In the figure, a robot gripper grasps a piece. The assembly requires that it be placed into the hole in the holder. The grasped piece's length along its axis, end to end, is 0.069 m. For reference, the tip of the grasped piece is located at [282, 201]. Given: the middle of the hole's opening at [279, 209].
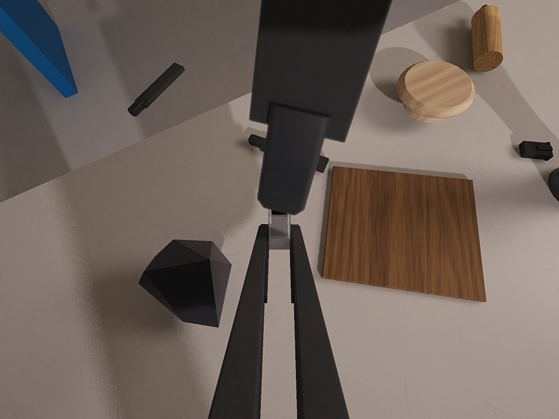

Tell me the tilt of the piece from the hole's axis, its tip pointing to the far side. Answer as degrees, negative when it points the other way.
-2
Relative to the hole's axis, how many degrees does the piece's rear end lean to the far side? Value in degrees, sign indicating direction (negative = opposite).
2
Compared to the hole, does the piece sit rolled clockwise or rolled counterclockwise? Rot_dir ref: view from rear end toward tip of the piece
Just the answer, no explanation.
clockwise
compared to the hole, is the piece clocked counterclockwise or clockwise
clockwise
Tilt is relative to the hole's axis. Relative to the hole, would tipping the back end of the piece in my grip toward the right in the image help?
No
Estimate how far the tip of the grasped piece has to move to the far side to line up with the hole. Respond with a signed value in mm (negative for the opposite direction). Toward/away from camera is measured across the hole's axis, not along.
69.3
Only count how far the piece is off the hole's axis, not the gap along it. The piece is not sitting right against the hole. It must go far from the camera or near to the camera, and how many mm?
Far from the camera, by 69.3 mm.
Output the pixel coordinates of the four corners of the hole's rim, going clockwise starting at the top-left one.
[271, 203], [287, 204], [287, 214], [271, 214]
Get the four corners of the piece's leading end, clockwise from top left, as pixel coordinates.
[268, 187], [301, 195], [296, 216], [261, 207]
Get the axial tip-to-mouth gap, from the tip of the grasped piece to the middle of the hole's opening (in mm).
62.4 mm
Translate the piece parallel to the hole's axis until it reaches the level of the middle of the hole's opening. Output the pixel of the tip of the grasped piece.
[280, 361]
